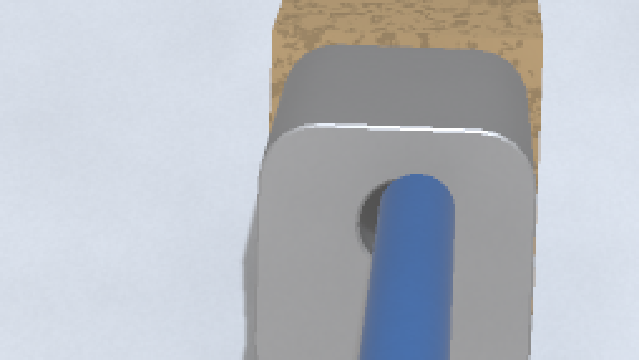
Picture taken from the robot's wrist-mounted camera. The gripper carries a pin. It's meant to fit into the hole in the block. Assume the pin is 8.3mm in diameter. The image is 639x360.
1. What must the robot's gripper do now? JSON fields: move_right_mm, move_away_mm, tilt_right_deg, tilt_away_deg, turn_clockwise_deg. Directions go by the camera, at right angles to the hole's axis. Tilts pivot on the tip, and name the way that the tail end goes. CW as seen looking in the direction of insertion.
{"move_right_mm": -1.2, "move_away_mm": 3.4, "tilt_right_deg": 0, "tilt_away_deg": -1, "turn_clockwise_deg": 0}
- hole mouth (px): (404, 226)
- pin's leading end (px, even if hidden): (417, 208)
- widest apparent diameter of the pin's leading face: 65 px
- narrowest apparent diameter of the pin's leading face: 62 px
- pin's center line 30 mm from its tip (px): (406, 332)
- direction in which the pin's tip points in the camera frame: [0.02, -0.11, 0.99]
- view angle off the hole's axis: 20.9°
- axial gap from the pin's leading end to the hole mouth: 4 mm
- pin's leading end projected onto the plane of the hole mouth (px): (418, 196)
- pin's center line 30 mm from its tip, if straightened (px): (409, 325)
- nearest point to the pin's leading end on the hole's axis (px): (403, 238)
